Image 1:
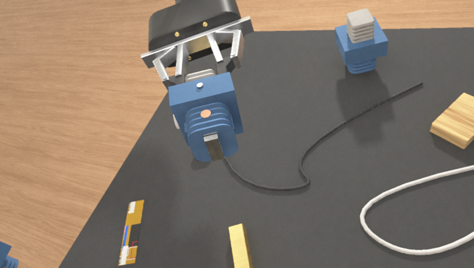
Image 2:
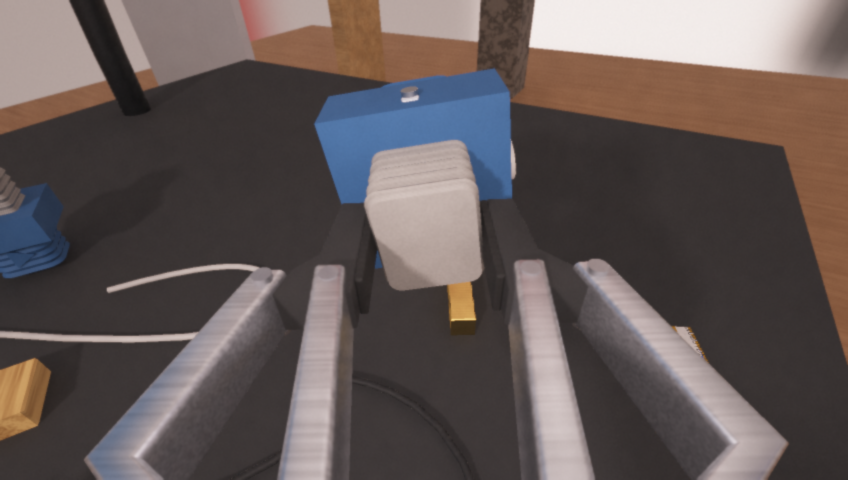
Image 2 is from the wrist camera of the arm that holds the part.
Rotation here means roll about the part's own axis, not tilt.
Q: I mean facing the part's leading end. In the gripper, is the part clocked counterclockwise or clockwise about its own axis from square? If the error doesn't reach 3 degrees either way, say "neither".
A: Clockwise
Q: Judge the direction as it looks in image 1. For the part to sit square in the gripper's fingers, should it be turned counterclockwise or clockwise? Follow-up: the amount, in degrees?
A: Counterclockwise, 7.3 degrees
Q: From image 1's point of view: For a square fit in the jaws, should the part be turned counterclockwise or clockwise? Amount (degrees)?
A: Counterclockwise, 7.3 degrees
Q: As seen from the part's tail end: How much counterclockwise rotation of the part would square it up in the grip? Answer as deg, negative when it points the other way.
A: -7.3
